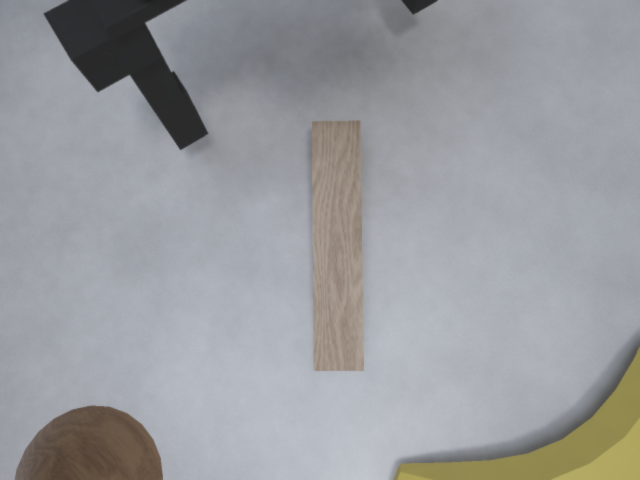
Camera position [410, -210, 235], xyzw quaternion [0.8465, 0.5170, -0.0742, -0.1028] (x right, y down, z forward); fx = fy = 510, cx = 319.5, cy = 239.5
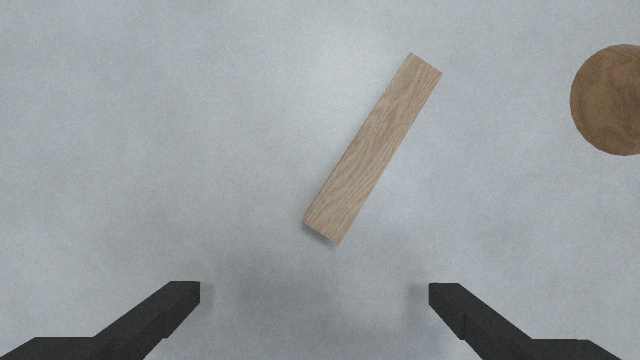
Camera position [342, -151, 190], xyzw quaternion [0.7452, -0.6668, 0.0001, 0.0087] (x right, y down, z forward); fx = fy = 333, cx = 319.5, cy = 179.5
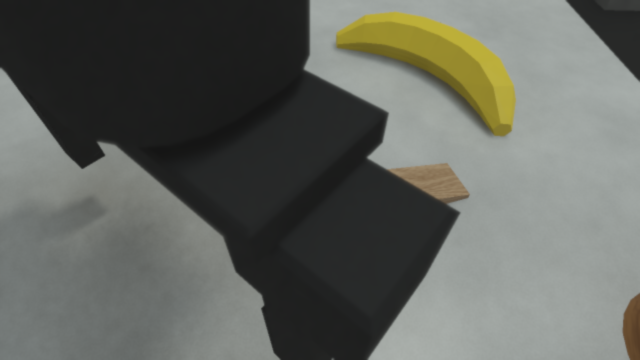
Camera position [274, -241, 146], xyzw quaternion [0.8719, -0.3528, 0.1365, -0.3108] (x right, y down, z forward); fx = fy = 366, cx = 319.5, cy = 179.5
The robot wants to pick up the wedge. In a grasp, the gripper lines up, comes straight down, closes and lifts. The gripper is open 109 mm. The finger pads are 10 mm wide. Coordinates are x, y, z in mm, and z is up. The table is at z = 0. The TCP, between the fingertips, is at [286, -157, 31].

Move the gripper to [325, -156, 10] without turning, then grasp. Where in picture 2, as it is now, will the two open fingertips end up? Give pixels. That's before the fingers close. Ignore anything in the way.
[220, 206] and [421, 208]

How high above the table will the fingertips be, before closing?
10 mm

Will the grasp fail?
No.

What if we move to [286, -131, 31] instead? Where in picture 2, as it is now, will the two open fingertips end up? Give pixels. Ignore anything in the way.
[146, 286] and [375, 287]

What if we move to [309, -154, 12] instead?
[212, 236] and [415, 238]

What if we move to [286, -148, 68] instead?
[140, 323] and [436, 325]
